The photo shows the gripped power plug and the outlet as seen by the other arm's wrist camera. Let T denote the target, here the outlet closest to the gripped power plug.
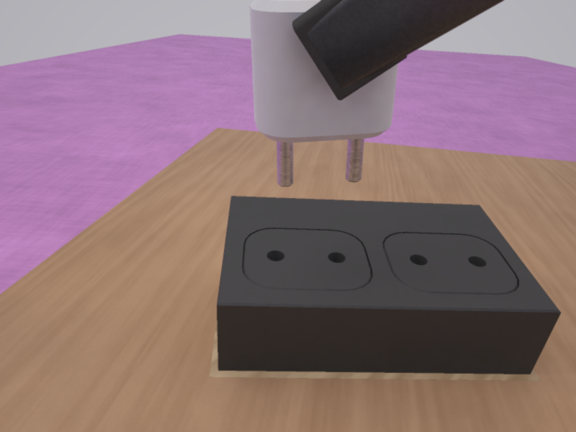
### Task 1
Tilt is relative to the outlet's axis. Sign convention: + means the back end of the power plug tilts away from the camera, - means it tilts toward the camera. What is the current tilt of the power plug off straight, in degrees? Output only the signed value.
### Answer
+2

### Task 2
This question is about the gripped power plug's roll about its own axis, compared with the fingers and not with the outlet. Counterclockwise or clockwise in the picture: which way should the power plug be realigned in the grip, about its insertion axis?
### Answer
clockwise

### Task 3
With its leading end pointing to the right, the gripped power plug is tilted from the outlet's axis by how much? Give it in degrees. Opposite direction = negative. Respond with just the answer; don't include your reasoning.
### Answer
4

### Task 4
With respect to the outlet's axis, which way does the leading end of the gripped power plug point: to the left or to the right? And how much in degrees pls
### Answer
4° right

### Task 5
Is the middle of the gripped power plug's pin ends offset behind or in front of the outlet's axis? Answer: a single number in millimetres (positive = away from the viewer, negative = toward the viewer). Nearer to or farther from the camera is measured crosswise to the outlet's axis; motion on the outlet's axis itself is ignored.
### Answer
-2

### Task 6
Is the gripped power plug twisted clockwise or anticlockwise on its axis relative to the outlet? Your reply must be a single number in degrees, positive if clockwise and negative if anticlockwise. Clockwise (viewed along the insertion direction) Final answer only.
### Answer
-6
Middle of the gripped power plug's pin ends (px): (319, 182)
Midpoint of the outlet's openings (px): (306, 256)
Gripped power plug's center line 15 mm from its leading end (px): (321, 129)
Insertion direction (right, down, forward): [-0.06, 0.85, 0.53]
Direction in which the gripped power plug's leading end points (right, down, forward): [0.01, 0.87, 0.49]
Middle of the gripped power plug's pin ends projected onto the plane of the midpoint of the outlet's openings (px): (310, 260)
